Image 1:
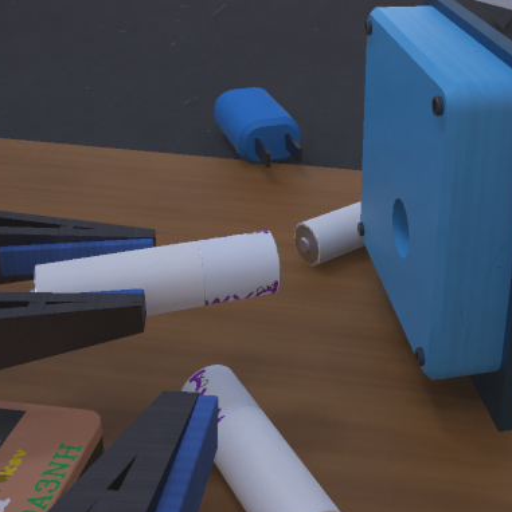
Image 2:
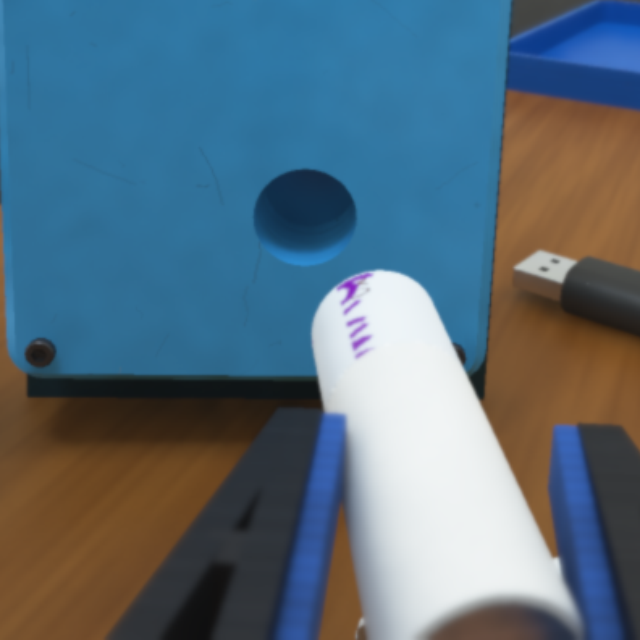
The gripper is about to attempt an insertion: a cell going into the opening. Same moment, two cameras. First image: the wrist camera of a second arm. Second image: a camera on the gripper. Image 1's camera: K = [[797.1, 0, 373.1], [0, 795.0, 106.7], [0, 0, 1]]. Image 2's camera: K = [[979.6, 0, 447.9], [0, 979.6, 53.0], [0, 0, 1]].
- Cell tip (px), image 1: [272, 261]
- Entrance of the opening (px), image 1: [400, 227]
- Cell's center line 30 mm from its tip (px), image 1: [137, 283]
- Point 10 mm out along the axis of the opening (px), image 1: [361, 231]
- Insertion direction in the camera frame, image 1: [0.97, -0.05, 0.24]
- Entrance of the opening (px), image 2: [305, 217]
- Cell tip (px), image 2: [374, 328]
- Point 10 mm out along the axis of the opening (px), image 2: [300, 245]
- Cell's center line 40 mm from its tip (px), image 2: [455, 580]
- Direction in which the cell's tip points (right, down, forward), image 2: [-0.22, -0.20, 0.95]
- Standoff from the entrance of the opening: 0.0333 m
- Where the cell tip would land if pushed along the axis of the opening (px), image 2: [372, 218]
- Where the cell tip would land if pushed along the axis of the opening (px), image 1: [411, 247]
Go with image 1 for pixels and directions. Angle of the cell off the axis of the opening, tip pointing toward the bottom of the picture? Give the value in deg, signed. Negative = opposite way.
-4
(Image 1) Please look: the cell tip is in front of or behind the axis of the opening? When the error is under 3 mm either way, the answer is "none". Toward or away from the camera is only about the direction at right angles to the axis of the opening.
In front
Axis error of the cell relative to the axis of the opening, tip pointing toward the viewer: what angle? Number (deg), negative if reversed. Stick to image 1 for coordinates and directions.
-7
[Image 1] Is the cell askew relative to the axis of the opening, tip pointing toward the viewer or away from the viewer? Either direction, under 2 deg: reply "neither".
Away
